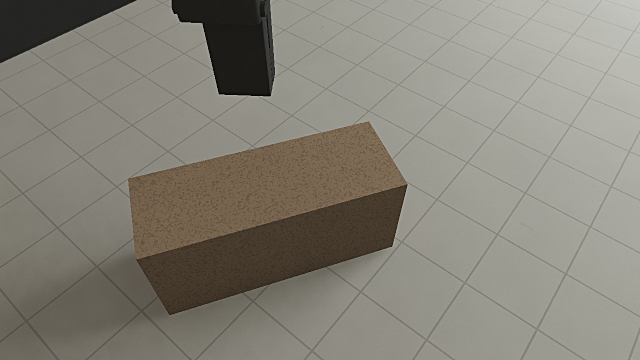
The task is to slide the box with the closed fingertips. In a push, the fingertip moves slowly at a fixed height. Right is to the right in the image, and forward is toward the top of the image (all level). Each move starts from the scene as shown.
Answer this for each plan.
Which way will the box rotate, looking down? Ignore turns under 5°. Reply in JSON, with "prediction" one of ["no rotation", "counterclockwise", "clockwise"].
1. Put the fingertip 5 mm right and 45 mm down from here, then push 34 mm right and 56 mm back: {"prediction": "clockwise"}
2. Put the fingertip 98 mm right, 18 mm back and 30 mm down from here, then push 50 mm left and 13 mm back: {"prediction": "no rotation"}
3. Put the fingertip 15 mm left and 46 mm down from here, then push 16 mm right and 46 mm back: {"prediction": "counterclockwise"}
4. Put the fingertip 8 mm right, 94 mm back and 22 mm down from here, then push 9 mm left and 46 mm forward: {"prediction": "clockwise"}
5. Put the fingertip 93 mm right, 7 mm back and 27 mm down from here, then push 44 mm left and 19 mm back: {"prediction": "no rotation"}
